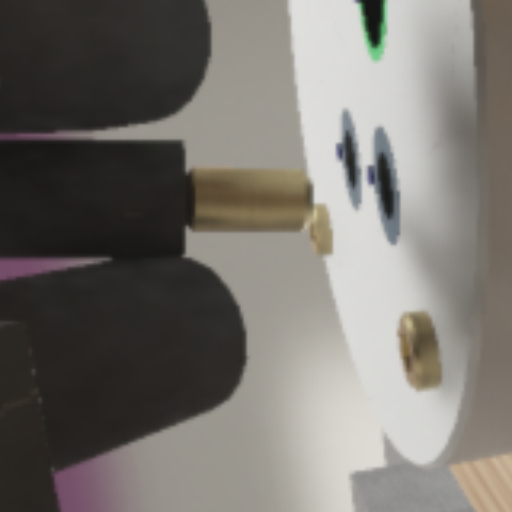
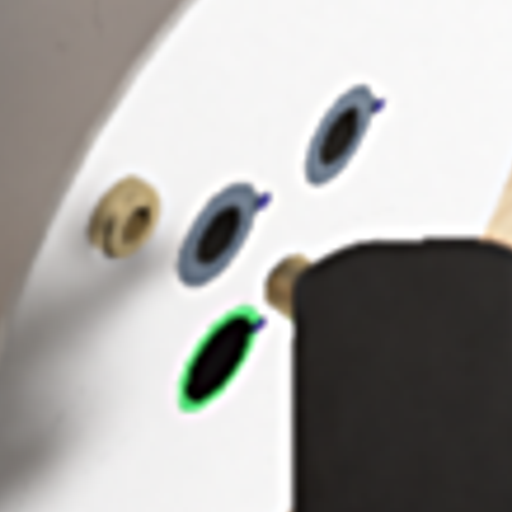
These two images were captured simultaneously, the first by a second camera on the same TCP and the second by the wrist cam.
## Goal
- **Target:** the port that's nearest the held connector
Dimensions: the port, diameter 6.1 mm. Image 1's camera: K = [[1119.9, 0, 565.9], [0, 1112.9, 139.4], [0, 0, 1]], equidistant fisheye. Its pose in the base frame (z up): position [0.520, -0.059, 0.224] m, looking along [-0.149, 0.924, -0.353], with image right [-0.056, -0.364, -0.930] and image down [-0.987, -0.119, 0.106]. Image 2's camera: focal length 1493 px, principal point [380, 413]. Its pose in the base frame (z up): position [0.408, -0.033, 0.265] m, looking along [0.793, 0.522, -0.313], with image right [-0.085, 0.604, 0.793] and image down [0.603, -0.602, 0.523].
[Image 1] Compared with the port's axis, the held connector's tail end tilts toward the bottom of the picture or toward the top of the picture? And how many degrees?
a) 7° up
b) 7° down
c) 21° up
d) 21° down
a
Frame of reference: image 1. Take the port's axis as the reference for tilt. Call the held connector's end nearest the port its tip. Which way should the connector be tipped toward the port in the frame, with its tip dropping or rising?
rising
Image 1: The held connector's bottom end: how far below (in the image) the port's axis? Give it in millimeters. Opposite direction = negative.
0.5
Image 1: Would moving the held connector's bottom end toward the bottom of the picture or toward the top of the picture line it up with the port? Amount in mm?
0.5 mm up
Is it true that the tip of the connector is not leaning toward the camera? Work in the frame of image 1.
Yes
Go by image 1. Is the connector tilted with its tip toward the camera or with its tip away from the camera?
It's tilted 2° with its tip away from the camera.
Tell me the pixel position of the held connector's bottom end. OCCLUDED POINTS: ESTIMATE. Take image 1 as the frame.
[310, 200]
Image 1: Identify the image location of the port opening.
[385, 185]
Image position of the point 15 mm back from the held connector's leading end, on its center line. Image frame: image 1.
[136, 199]
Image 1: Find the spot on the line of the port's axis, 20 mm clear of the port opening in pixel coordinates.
[157, 212]
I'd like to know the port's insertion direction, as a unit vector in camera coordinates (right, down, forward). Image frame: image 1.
[0.93, -0.11, 0.35]
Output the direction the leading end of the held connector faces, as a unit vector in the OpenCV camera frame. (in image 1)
[0.93, 0.01, 0.38]
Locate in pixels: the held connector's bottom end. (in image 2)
[276, 272]
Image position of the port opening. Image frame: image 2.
[218, 235]
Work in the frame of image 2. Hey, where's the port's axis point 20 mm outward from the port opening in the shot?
[402, 353]
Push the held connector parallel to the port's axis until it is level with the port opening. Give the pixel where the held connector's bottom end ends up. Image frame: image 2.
[216, 233]
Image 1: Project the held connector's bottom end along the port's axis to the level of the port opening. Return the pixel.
[387, 190]
